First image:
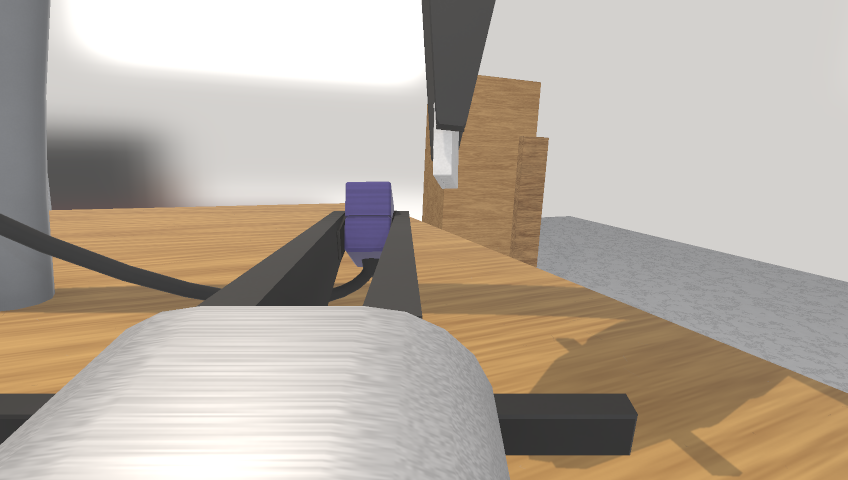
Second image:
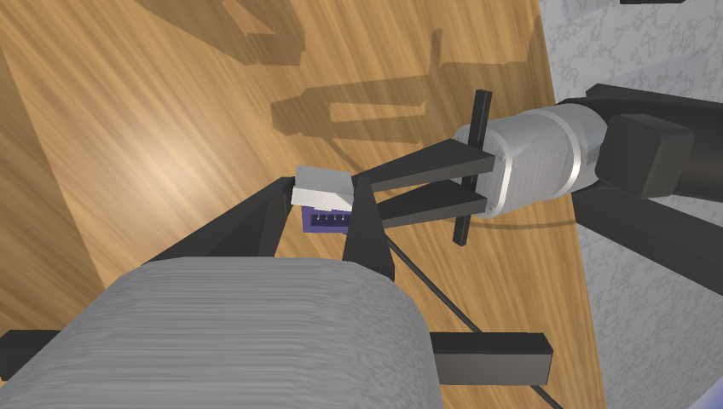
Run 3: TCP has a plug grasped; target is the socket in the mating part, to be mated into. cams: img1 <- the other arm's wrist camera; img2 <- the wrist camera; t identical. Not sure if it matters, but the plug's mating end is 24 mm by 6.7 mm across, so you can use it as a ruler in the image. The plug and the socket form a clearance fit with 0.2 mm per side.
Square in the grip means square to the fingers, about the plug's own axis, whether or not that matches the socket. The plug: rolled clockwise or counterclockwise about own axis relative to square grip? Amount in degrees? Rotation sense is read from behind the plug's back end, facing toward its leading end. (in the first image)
Clockwise, 12 deg
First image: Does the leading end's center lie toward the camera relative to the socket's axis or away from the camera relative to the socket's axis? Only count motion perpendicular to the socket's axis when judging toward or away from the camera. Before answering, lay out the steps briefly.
The first image: leading end at (446,182), socket at (371,196)
The second image: leading end at (322,175), socket at (334,220)
Let g be the gap along the axis, d the offset away from the first image's camera, and s the offset to the right in the first image
s ≈ 28.0 mm
In the first image it looks 5.6 mm out along the axis: 0.95 g - 0.3 d + 0.02 s = 5.6
In the second image it looks -8.1 mm across the axis (right is positive): -0.99 d - 0.14 s = -8.1
Solving: g = 6.6 mm, d = 4.2 mm
So: Away
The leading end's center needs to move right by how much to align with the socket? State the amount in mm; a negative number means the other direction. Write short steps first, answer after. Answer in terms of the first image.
Leading end at (446,182), socket at (371,196)
Gap along the axis ≈ 6.5 mm
Pushed straight in, it lands at (446,198)
Its miss has a component of 74.5 px right
Scale that way ≈ 2.66 px/mm
Offset = 74.5 / 2.66 = 28.0 mm
So: -28.0
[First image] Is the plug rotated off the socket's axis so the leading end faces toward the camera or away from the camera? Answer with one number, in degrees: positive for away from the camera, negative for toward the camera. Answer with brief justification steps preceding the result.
Leading end at (446,182)
20 mm back along its center line: (447,132)
If it were straight, that would be at (444,134)
The difference has a component of 2.7 px toward the camera
At about 1.12 px/mm, that's 2.7 / 1.12 = 2.4 mm
Its back end leans asin(2.4 / 20) = 7° that way, so its leading end points away from the camera
So: 7
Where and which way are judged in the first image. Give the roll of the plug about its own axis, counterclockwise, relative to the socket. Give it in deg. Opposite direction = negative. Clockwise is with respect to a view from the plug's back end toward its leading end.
-11
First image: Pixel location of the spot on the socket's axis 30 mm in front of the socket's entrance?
(372,121)
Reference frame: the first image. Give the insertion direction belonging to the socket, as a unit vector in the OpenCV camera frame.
[0.02, 0.97, -0.23]
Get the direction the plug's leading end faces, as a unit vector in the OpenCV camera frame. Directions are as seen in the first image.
[-0.03, 0.99, -0.12]
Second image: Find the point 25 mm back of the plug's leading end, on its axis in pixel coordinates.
(324,198)
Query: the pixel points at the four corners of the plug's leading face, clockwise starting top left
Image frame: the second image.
(297,164), (349,171), (347,185), (295,178)
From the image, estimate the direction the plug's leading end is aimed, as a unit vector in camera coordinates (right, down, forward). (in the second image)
[-0.12, -0.42, 0.90]
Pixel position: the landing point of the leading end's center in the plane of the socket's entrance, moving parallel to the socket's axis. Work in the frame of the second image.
(323,169)
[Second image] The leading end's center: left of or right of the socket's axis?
Left
